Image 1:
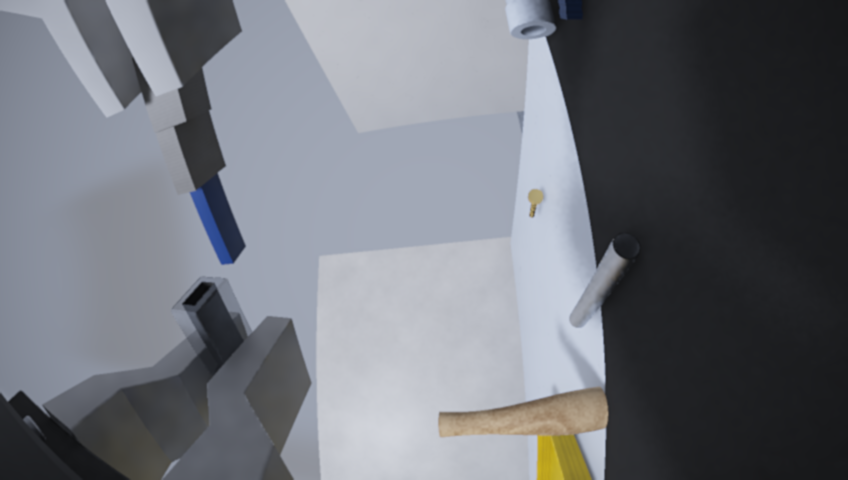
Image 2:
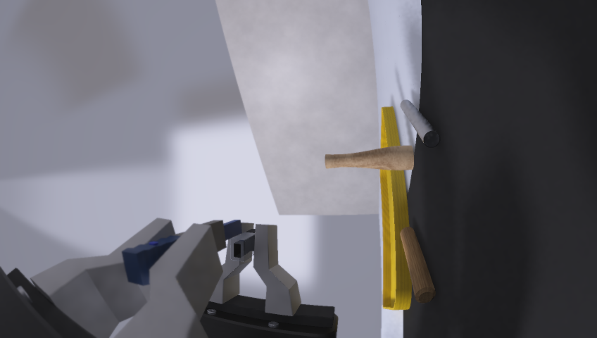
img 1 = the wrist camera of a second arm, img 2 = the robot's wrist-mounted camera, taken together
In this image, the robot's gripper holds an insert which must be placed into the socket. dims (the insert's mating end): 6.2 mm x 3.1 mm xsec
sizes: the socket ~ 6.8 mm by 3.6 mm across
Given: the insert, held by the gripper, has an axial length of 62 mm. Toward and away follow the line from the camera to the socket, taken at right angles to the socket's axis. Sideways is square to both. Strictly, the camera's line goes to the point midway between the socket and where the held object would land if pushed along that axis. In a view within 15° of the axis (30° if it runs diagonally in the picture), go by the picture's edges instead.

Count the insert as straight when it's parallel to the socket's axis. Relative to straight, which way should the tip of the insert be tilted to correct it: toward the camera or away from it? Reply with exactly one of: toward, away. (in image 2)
away

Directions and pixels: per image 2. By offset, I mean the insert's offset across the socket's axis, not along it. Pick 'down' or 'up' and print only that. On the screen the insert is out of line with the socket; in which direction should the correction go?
down

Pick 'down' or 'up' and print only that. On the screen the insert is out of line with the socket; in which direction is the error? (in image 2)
up

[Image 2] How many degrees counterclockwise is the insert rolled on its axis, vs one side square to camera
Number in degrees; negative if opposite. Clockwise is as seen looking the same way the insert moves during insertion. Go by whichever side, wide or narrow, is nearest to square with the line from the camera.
-19

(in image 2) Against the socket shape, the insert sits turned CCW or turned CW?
CCW

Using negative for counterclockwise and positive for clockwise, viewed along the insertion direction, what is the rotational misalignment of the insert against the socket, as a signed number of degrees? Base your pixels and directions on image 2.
-7°

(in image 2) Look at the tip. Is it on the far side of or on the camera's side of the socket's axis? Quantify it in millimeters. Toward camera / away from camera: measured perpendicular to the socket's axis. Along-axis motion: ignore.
camera's side, 6.7 mm

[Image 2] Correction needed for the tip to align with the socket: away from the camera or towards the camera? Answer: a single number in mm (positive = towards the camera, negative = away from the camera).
-6.7

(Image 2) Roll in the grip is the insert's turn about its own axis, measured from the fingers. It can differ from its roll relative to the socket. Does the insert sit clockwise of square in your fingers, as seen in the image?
No

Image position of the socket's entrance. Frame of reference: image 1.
[198, 293]

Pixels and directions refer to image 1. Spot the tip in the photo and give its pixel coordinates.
[234, 255]

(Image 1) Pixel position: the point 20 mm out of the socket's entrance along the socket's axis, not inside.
[154, 189]

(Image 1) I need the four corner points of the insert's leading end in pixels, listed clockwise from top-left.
[234, 247], [246, 246], [233, 264], [221, 265]

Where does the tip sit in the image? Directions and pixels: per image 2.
[238, 226]

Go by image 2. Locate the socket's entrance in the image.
[237, 250]

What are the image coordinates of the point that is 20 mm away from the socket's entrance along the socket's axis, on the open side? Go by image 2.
[216, 262]

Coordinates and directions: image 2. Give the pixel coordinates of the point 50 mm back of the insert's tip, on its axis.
[163, 256]

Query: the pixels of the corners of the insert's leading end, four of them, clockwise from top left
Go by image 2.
[234, 219], [240, 219], [242, 232], [236, 232]

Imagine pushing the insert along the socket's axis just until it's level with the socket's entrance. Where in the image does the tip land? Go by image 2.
[238, 226]

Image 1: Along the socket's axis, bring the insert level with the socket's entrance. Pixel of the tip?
[234, 256]

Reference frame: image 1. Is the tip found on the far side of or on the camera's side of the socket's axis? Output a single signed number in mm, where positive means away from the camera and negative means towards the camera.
7.1

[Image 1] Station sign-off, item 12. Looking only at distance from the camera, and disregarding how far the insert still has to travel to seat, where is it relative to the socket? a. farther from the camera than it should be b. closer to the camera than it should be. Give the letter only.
a
